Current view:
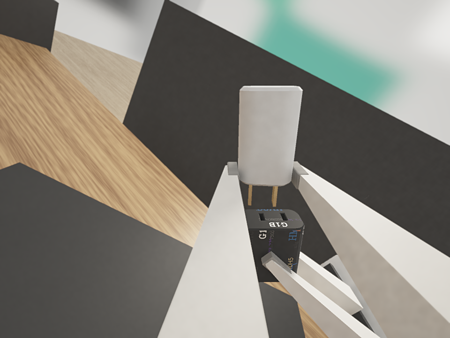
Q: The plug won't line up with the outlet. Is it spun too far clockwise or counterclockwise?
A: It's spun 7° too far clockwise.

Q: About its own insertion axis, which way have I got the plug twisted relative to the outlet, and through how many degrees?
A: Clockwise, through 7 degrees.

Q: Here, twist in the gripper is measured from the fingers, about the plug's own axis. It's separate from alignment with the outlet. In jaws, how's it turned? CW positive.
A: +7°

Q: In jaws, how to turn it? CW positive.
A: -7°

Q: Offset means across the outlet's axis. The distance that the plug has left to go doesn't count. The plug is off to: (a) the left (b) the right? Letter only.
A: a

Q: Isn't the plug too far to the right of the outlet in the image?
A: No

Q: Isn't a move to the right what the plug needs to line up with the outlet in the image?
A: Yes

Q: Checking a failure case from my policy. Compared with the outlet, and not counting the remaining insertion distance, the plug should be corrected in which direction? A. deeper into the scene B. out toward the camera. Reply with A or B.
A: A

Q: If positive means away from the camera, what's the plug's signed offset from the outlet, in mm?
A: -7 mm
